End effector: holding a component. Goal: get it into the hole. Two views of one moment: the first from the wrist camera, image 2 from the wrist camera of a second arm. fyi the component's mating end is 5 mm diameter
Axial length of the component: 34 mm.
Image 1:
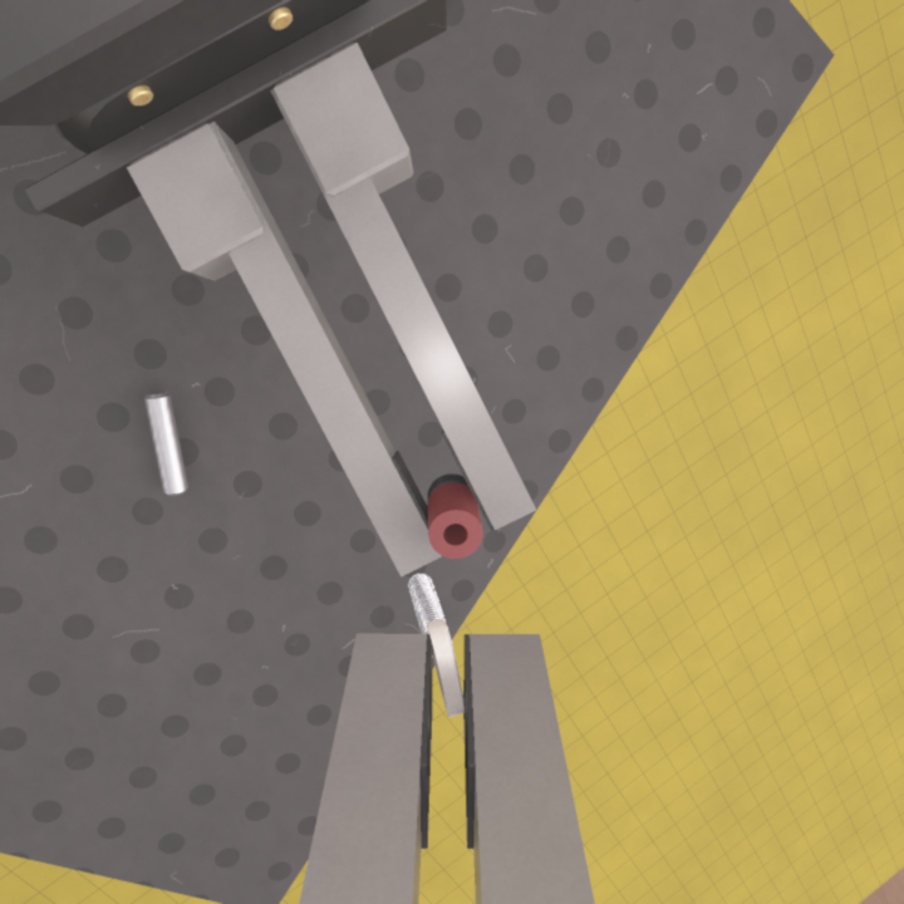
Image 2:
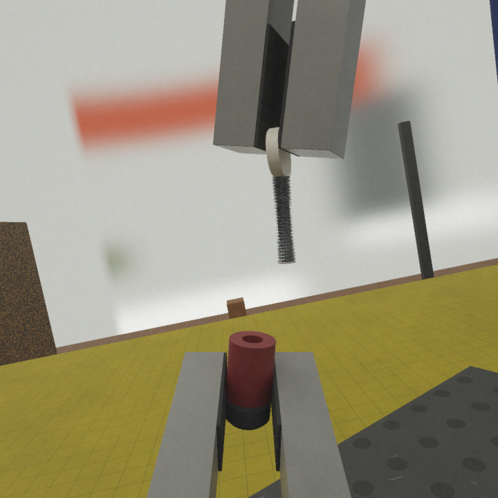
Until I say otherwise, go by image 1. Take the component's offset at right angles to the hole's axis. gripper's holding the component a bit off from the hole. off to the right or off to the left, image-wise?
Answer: to the left
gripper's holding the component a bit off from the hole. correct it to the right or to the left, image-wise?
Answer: to the right
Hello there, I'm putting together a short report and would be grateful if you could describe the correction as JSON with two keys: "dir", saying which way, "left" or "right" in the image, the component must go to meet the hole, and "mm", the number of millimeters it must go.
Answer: {"dir": "right", "mm": 8.5}
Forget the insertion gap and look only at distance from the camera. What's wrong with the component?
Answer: Too close to the camera.
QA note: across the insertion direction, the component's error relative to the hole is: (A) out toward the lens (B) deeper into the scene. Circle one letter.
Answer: A
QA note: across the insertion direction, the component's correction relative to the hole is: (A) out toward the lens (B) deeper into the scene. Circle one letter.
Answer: B
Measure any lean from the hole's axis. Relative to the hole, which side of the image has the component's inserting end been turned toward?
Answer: Left
